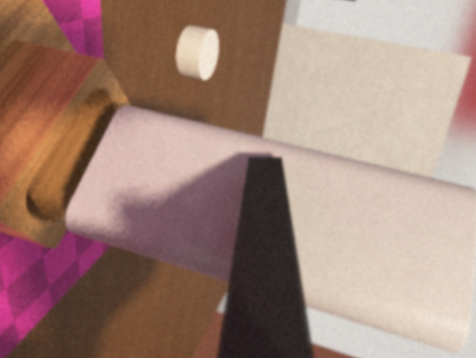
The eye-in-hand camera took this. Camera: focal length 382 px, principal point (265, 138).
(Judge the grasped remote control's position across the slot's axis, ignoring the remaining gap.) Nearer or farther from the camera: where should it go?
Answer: nearer
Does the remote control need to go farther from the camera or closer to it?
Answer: Closer to the camera, by 1.2 mm.
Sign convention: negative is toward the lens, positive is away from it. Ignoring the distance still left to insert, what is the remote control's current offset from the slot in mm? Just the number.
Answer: 1.2
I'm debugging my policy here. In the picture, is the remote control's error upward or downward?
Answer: Downward
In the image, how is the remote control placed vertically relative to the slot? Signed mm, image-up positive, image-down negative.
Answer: -2.3 mm
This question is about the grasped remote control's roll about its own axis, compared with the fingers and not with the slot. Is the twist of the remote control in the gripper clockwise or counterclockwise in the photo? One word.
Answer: counterclockwise
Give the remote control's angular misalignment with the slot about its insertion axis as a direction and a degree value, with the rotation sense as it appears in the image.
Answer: anticlockwise 7 deg
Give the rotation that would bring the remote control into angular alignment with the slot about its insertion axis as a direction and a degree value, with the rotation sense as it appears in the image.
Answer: clockwise 7 deg
